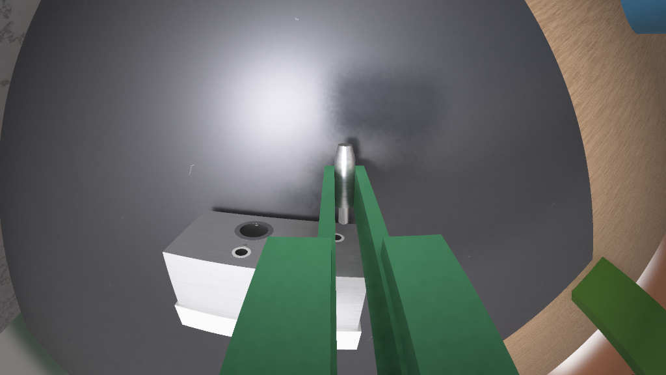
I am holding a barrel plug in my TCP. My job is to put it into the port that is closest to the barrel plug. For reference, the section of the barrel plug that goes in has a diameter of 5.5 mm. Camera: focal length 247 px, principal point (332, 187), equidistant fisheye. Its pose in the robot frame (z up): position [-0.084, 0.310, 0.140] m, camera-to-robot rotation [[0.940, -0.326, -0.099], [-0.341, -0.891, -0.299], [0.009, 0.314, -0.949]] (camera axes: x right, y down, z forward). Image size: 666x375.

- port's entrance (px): (335, 237)
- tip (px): (343, 222)
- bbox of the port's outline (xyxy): [330, 234, 341, 240]
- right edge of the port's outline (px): (341, 238)
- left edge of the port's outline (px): (330, 236)
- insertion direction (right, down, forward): [-0.09, 0.95, 0.31]
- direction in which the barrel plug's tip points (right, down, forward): [0.00, 0.92, 0.39]
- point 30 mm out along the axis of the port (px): (341, 184)
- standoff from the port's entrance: 8.7 mm
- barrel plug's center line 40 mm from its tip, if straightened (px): (351, 146)
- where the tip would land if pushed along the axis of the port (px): (341, 236)
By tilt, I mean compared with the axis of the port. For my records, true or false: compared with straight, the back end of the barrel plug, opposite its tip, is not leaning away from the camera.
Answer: True
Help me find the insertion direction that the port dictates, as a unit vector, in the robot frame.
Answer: [-0.42, -0.91, 0.00]
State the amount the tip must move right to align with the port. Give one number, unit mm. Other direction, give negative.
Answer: -3.2
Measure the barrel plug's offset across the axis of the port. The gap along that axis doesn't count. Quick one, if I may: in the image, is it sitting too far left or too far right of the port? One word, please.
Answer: right
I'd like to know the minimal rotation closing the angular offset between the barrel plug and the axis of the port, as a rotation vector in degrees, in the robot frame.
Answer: [-4, 2, -5]
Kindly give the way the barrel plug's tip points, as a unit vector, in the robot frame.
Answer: [-0.34, -0.94, -0.08]
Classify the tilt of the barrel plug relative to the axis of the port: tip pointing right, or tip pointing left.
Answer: right
